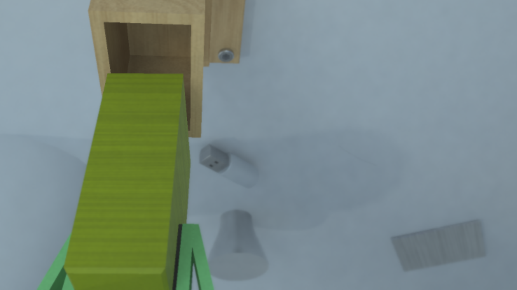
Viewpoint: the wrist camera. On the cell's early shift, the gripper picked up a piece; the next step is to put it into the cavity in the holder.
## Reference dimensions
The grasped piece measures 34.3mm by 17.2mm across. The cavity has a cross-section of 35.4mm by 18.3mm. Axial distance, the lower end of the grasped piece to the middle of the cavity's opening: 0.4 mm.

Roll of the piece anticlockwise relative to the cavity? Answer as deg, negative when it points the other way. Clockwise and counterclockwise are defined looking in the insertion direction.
3
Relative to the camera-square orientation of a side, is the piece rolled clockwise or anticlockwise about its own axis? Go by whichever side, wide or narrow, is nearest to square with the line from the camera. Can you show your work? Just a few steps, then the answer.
Across its leading end, its midline runs from (121, 119) to (184, 120)
Square to the camera, that would run from (121, 115) to (184, 123)
So it's rolled about 11° anticlockwise
Answer: anticlockwise
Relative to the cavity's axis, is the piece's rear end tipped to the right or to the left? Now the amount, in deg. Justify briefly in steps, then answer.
Leading end at (153, 119)
30 mm back along its center line: (138, 226)
If it were straight, that would be at (142, 226)
The difference has a component of 3.7 px to the left
At about 4.73 px/mm, that's 3.7 / 4.73 = 0.8 mm
Its rear end leans asin(0.8 / 30) = 2° that way, so its leading end points to the right
Answer: left, 2 degrees
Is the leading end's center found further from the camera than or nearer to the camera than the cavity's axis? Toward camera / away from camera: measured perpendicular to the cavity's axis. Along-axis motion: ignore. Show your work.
Leading end at (153, 119), cavity at (151, 81)
Gap along the axis ≈ 0.4 mm
Pushed straight in, it lands at (153, 118)
Its miss has a component of 36.4 px further from the camera
Scale that way ≈ 2.75 px/mm
Offset = 36.4 / 2.75 = 13.2 mm
Answer: further
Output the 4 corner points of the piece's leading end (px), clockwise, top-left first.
(111, 73), (180, 73), (188, 159), (130, 158)
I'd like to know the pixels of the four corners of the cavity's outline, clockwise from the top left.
(103, 22), (191, 24), (190, 130), (118, 129)
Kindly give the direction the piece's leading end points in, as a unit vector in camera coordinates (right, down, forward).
[0.00, -0.73, 0.69]
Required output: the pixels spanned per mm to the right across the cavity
4.3
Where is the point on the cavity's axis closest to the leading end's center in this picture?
(151, 83)
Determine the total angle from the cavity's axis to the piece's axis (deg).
2 degrees
